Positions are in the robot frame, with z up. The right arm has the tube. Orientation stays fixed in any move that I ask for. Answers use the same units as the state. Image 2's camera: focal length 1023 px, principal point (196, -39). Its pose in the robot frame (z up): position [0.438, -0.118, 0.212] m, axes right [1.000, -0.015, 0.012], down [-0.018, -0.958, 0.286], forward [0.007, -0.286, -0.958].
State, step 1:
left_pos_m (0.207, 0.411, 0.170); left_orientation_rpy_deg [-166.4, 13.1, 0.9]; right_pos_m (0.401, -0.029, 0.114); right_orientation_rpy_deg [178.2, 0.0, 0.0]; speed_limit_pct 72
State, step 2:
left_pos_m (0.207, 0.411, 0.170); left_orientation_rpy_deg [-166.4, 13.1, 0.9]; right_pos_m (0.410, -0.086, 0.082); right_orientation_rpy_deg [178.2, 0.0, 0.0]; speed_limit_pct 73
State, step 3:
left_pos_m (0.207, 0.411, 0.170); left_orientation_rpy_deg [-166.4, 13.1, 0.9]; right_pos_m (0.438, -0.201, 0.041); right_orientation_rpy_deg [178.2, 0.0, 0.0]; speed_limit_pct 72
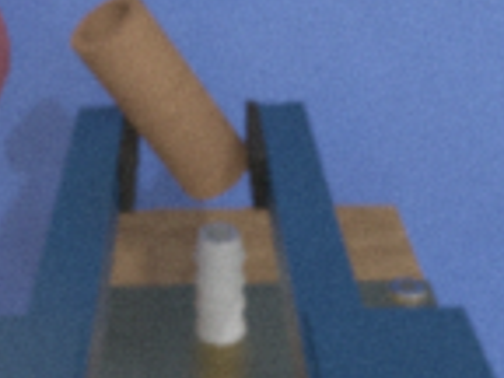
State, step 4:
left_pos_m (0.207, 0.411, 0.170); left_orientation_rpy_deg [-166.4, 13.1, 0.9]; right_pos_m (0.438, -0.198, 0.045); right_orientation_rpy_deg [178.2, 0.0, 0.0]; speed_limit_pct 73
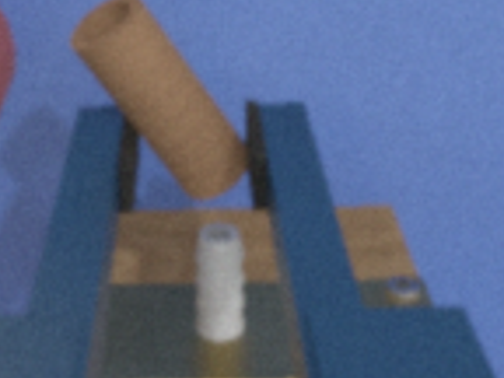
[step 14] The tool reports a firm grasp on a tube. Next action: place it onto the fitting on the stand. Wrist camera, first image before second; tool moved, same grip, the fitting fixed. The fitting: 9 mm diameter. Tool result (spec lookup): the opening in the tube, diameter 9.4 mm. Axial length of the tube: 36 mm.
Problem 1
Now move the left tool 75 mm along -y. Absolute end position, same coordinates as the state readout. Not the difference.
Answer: (0.207, 0.336, 0.170)
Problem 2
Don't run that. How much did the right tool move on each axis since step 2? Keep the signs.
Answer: (0.028, -0.112, -0.037)
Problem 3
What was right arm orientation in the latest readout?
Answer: [178.2, 0.0, 0.0]
